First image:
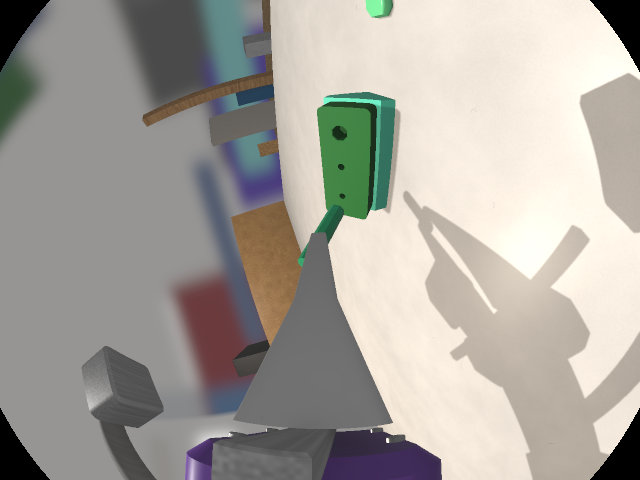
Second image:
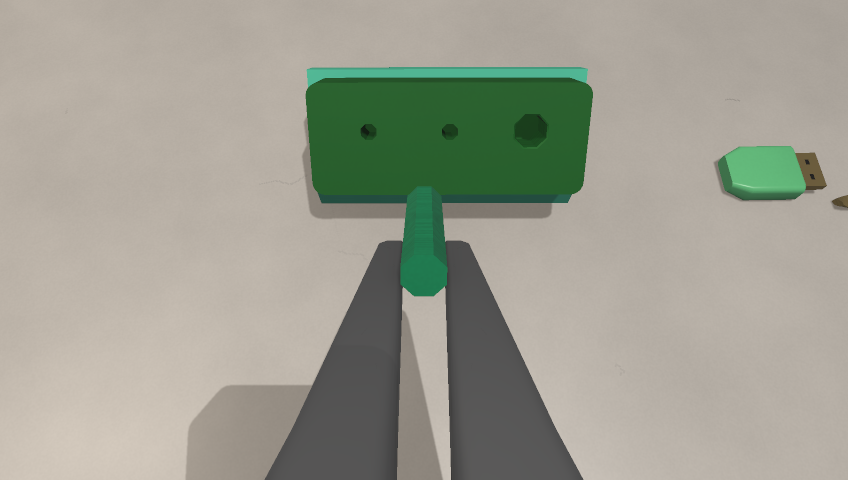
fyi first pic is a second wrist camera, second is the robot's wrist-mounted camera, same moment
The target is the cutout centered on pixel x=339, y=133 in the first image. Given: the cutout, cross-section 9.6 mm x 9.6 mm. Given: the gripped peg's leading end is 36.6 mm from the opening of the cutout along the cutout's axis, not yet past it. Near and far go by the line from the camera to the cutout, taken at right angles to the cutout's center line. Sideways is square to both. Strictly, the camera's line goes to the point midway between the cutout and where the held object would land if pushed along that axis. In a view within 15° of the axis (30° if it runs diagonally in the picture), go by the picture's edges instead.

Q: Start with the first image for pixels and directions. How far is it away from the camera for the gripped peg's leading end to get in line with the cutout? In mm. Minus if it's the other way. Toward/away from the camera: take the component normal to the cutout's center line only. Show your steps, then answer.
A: The first image: leading end at (336, 210), cutout at (339, 133)
The second image: leading end at (424, 202), cutout at (531, 131)
Let g be the gap along the axis, d the offset away from the first image's camera, and s the offset to the right in the first image
s ≈ 27.4 mm
In the first image it looks 30.2 mm out along the axis: 0.48 g + 0.86 d - 0.17 s = 30.2
In the second image it looks -6.6 mm out along the axis: 0.26 g - 0.96 d + 0.13 s = -6.6
Solving: g = 36.1 mm, d = 20.4 mm
So: -20.4
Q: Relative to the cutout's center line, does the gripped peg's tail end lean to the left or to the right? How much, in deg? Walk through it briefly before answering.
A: Leading end at (336, 210)
10 mm back along its center line: (330, 221)
If it were straight, that would be at (330, 221)
The difference has a component of 0.4 px to the right
At about 1.85 px/mm, that's 0.4 / 1.85 = 0.2 mm
Its tail end leans asin(0.2 / 10) = 1° that way, so its leading end points to the left
So: Right, 1°
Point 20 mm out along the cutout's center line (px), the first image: (327, 144)
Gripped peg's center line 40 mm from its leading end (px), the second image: (423, 275)
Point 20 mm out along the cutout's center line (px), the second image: (544, 145)
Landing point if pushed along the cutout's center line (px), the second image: (424, 167)
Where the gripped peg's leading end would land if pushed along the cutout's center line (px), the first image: (356, 179)
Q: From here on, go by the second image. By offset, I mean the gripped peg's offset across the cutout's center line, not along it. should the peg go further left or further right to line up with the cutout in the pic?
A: further right
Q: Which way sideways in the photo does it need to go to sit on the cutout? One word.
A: right
